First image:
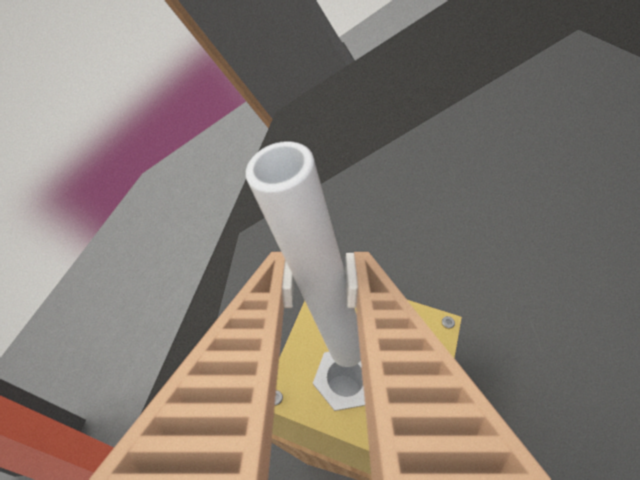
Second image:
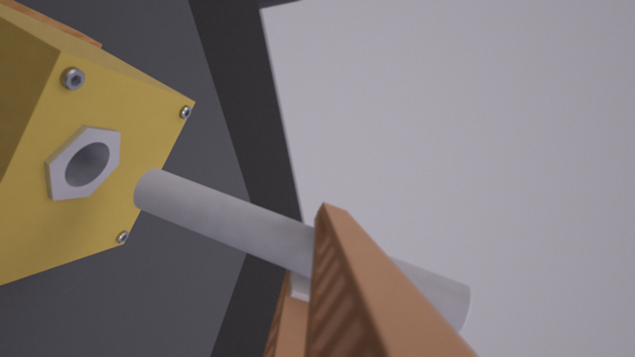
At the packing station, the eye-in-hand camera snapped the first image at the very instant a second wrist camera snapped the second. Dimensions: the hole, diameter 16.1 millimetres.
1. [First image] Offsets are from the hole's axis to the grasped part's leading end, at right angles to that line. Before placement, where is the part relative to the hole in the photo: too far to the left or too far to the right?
It's too far to the left.
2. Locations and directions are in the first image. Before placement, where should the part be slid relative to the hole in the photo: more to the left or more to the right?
It should be slid more to the right.
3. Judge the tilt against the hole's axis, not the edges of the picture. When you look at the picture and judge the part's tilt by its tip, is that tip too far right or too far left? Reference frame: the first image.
The tip is too far right.
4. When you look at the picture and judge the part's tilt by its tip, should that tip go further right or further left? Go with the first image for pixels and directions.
The tip should go further left.
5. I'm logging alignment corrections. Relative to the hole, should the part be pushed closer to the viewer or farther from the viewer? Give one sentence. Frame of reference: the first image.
It should be pushed closer to the viewer.
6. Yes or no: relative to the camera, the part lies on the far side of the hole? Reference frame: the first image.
Yes
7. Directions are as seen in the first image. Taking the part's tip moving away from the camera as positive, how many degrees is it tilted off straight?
2°
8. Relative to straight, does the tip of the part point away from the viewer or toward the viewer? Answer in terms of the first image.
away
